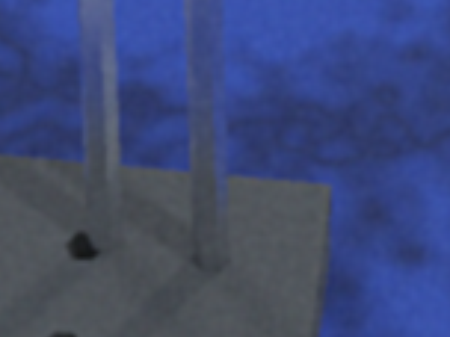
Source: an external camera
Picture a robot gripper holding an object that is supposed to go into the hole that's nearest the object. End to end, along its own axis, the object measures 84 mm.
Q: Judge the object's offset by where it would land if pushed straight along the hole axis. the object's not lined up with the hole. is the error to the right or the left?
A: to the right
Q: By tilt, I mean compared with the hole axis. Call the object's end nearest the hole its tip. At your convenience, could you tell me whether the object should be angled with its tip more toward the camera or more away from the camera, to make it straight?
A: Away
